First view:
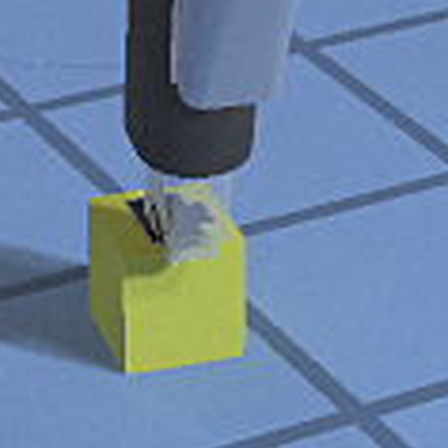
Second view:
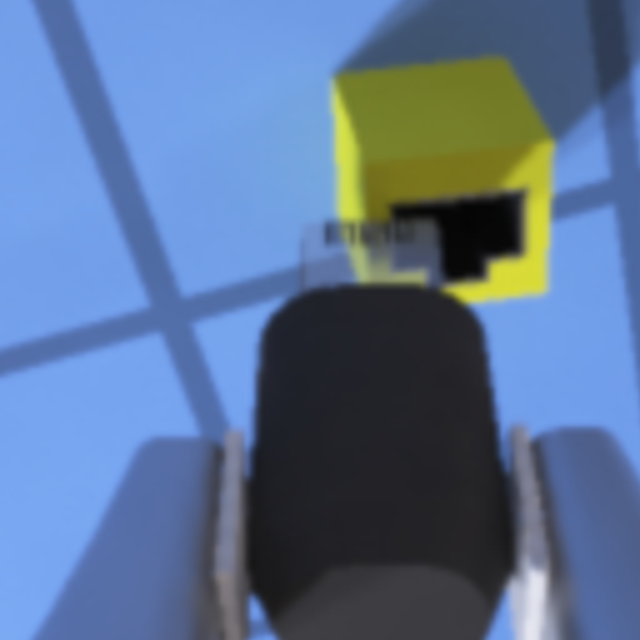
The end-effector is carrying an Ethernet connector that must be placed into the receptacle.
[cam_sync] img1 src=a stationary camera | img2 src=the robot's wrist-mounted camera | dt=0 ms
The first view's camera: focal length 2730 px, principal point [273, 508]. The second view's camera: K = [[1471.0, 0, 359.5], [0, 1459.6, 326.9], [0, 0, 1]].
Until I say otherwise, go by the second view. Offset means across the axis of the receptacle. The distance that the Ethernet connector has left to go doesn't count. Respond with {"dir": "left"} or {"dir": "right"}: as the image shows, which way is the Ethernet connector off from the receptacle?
{"dir": "left"}

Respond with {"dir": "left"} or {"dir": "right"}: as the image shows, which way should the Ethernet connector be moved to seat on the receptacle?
{"dir": "right"}

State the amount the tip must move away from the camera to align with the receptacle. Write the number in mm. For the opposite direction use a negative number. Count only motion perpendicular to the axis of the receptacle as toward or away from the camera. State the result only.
2.8

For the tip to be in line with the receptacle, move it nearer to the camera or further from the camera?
Further

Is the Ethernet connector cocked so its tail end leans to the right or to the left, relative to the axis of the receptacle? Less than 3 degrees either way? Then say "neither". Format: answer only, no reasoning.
Left

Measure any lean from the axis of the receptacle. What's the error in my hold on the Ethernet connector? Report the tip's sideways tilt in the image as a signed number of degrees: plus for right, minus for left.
9°

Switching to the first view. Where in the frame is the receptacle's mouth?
[164, 218]

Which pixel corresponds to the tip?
[181, 234]

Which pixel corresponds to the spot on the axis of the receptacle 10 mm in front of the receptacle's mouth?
[164, 149]

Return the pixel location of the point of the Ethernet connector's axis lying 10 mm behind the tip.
[185, 170]

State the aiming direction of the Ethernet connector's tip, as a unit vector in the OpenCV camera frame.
[-0.07, 0.73, 0.68]

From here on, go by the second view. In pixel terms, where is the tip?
[369, 250]

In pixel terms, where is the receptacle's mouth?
[458, 231]

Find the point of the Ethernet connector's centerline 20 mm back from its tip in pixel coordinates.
[374, 393]

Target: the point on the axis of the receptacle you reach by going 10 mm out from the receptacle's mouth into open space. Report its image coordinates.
[485, 292]

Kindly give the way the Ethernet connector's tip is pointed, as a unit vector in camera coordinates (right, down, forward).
[-0.01, -0.60, 0.80]

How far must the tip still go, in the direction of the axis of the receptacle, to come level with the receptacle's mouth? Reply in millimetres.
2.1 mm

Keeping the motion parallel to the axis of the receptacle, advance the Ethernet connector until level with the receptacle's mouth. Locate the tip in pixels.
[365, 238]

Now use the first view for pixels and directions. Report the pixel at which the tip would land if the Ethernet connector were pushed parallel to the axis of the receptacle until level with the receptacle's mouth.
[181, 249]
